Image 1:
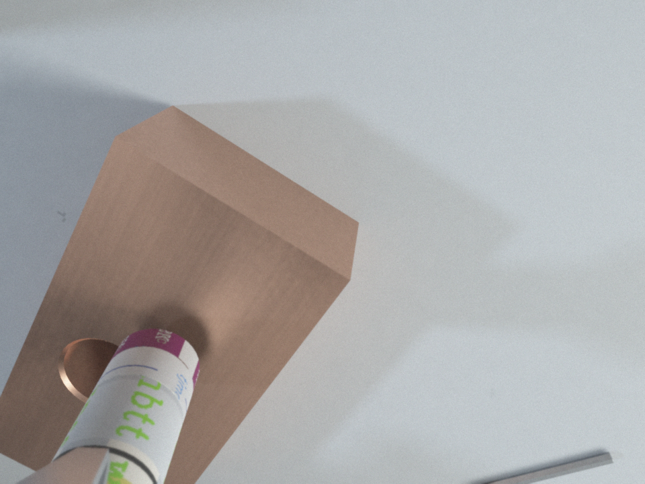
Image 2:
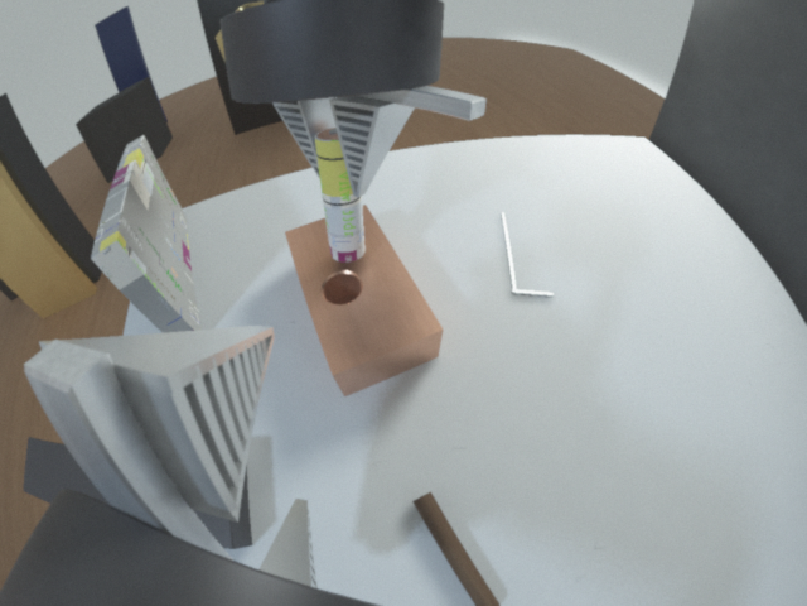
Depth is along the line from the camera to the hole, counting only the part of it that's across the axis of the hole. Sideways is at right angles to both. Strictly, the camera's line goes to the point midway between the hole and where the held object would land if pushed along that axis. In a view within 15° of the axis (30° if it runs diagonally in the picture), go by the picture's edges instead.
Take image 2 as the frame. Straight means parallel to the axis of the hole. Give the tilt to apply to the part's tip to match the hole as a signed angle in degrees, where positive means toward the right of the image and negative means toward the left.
+4.4°
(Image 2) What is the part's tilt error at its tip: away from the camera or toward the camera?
The tip is off by 6.0° toward the camera.
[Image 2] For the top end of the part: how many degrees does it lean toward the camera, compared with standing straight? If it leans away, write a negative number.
-6.0°
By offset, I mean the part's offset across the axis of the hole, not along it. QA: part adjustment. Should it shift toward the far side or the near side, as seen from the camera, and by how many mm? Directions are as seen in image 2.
Near side, 18.6 mm
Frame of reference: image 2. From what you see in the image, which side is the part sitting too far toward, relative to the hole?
The right
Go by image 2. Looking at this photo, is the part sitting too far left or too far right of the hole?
It's sitting too far right.
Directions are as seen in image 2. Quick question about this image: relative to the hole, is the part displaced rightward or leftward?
It's displaced rightward.
